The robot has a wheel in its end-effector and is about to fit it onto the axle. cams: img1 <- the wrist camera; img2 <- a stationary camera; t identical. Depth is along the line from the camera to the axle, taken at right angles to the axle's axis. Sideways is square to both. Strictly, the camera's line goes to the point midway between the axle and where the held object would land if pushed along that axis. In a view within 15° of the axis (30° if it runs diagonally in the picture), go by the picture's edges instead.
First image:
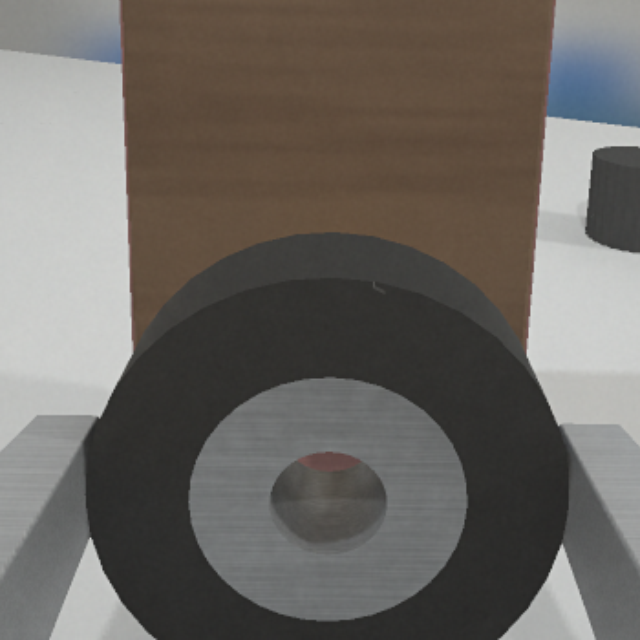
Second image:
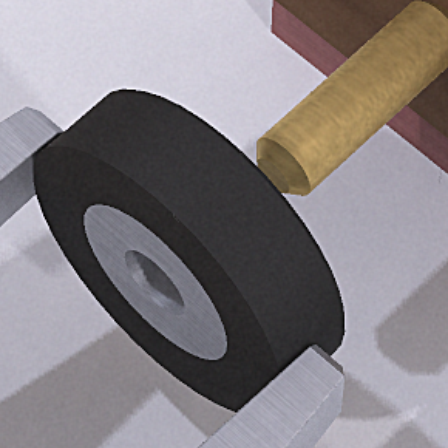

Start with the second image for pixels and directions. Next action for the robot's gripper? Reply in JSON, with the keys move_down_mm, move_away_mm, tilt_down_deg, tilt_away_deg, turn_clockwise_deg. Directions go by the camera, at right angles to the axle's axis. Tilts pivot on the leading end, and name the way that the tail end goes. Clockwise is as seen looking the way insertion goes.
{"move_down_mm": 0.0, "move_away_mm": 0.0, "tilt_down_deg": 0, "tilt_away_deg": 0, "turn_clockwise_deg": 0}

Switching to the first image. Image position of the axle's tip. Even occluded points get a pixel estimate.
(331, 381)

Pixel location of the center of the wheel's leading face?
(330, 426)

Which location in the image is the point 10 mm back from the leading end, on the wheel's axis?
(328, 484)

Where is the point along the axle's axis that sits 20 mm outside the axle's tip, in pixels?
(328, 486)

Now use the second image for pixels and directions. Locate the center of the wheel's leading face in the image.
(222, 221)

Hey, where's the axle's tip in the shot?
(273, 176)

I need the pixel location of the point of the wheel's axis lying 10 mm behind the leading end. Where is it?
(169, 269)

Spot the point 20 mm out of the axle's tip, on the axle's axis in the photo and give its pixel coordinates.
(168, 270)

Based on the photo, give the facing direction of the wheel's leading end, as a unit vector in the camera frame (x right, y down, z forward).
[0.69, -0.61, 0.39]

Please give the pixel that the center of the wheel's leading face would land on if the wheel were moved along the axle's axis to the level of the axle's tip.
(273, 176)

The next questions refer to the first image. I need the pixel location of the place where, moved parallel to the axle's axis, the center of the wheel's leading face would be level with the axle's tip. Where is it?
(331, 381)
